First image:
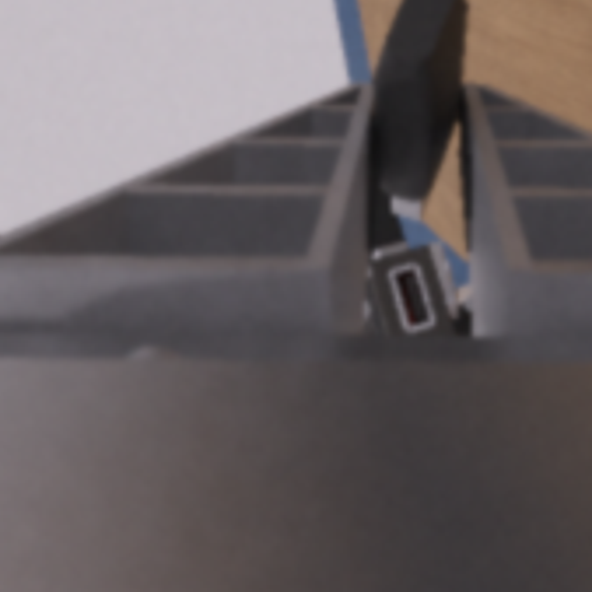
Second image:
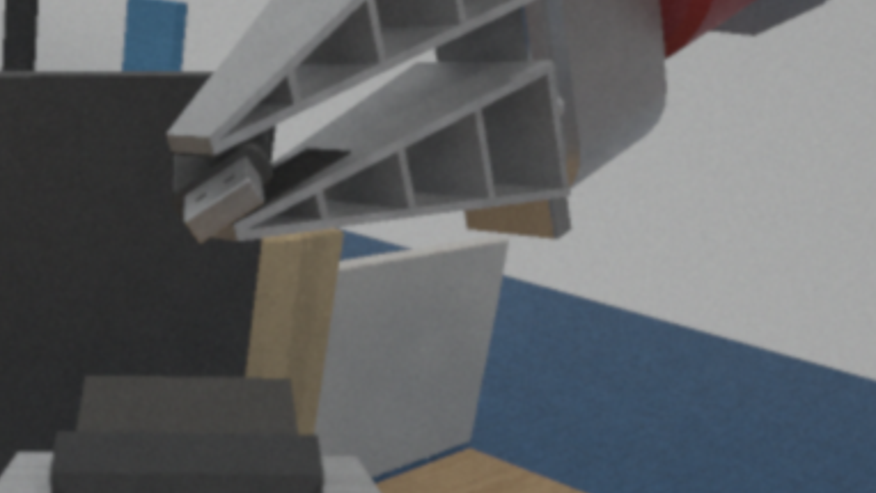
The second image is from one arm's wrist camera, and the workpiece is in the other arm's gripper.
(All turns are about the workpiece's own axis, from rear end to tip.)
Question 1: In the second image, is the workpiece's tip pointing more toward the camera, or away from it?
toward
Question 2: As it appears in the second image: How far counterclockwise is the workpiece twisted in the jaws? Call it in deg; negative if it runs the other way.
+19
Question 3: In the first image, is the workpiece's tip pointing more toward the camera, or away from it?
away
